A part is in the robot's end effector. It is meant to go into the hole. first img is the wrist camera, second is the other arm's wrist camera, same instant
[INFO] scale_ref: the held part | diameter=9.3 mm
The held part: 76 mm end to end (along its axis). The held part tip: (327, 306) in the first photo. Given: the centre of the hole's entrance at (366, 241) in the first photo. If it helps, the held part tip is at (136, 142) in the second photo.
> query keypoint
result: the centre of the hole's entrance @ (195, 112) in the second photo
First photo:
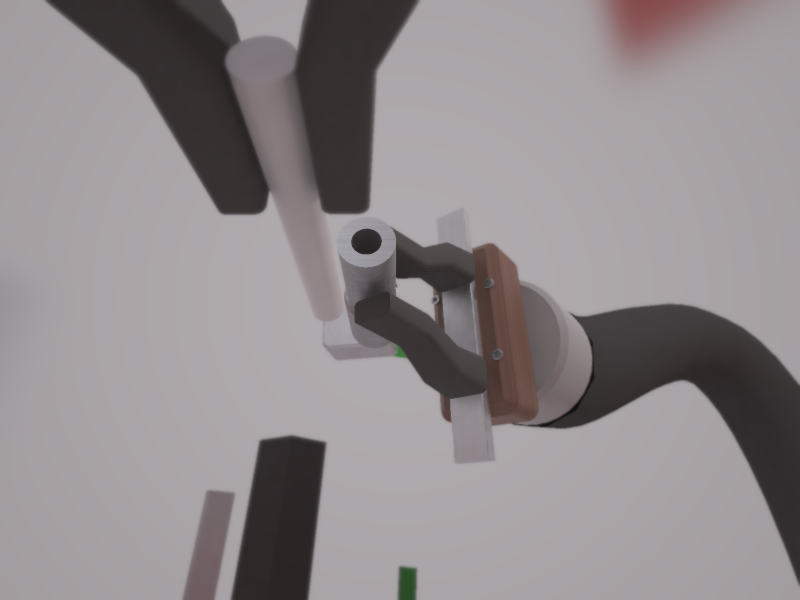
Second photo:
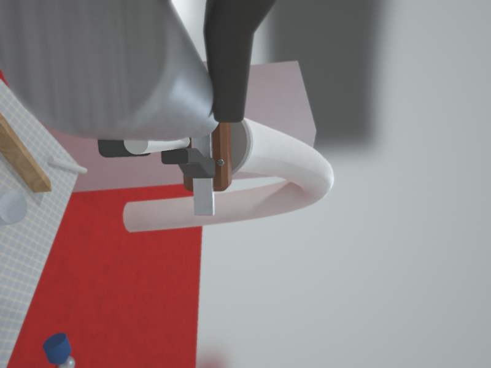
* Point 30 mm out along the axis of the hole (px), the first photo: (360, 176)
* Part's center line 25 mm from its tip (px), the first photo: (315, 260)
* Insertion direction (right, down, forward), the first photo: [-0.01, 0.43, 0.90]
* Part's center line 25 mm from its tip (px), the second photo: (157, 141)
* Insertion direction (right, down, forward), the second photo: [0.00, 0.14, -0.99]
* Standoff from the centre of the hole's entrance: 3.3 mm
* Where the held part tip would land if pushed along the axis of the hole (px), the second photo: (132, 142)
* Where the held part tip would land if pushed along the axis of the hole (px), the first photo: (329, 311)
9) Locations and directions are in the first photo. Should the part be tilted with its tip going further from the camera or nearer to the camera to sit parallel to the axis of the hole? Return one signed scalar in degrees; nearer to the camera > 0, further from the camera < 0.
-0.6
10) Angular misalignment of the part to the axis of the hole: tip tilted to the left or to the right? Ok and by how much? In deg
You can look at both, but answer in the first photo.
1.1° left
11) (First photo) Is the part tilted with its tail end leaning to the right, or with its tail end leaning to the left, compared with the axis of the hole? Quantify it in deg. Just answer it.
1.1° right
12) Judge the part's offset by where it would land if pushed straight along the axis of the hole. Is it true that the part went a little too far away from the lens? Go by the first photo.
No
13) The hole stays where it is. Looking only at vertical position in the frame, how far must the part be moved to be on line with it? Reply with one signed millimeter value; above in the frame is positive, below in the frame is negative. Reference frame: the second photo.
+15.1 mm
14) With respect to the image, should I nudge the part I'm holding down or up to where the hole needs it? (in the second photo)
up
